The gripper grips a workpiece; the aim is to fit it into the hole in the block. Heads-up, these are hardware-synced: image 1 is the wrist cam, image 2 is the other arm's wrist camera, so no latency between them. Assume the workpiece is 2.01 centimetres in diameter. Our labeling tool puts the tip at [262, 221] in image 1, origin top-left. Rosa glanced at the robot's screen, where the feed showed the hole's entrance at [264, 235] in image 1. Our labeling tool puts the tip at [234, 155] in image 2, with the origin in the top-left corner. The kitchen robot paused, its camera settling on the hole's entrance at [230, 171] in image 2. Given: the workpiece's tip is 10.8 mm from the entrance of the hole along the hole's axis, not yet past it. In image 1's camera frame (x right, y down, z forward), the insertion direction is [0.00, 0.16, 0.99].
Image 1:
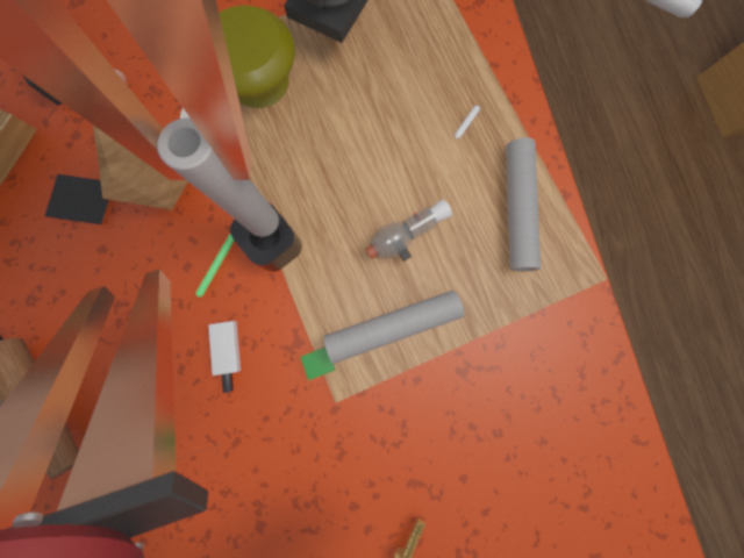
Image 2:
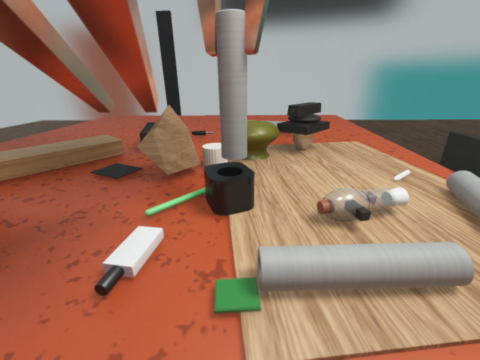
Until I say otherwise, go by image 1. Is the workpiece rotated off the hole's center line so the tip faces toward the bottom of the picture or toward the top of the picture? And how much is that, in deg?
0.0 degrees
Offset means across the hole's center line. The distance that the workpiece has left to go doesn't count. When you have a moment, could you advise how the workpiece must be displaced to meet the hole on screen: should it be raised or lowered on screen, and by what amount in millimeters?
Lowered, 7 mm
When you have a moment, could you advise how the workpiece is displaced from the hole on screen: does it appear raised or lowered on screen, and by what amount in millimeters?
Raised, 7 mm
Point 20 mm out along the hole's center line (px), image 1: [255, 226]
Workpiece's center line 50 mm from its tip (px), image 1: [232, 190]
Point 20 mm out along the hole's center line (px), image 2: [229, 146]
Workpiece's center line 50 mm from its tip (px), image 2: [232, 87]
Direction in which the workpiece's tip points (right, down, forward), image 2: [0.02, 0.93, 0.38]
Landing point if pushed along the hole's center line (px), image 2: [234, 168]
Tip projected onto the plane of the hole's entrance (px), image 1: [267, 225]
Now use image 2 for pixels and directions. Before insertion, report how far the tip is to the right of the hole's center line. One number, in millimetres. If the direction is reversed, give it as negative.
4
